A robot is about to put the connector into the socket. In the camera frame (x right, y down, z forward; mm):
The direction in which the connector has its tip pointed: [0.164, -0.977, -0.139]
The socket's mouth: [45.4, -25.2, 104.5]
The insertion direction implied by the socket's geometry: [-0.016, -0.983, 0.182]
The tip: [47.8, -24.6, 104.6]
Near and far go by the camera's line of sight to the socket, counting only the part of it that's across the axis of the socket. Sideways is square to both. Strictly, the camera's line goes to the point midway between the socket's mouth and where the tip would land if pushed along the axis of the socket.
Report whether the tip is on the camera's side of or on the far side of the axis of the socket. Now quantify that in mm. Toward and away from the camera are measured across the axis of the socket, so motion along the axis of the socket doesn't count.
Far side, 1.2 mm

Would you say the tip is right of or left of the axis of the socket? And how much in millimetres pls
Right, 2.0 mm

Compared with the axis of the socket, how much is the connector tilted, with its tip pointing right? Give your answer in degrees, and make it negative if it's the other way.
17

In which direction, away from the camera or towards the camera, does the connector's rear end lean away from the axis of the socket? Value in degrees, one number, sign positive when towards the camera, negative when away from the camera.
-12
